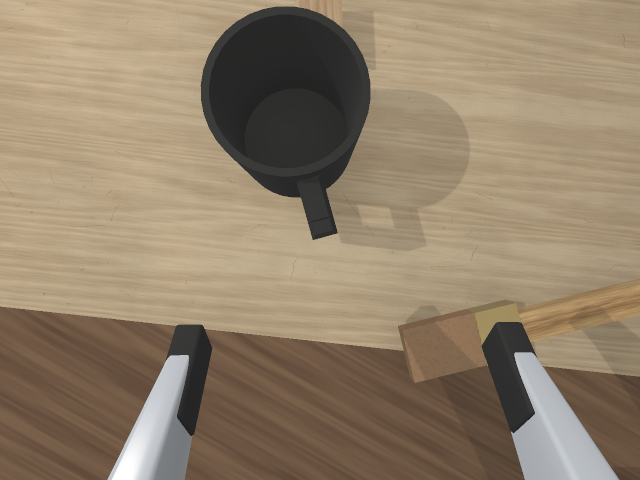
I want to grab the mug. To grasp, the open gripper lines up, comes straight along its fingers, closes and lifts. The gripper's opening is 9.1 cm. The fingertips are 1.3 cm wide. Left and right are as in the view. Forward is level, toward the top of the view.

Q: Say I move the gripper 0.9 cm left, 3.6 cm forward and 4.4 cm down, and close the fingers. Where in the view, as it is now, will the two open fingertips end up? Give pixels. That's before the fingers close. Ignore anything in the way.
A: (216, 228) and (421, 227)

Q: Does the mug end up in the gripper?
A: No

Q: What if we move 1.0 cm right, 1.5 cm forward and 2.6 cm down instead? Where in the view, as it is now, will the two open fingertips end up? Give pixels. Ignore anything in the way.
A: (253, 281) and (482, 279)

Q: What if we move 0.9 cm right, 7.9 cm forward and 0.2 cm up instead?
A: (235, 91) and (519, 90)

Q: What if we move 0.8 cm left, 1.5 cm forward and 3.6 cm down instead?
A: (213, 278) and (429, 277)

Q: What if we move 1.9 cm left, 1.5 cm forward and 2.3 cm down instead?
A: (176, 281) and (411, 279)

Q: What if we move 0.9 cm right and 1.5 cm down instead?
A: (246, 325) and (494, 324)
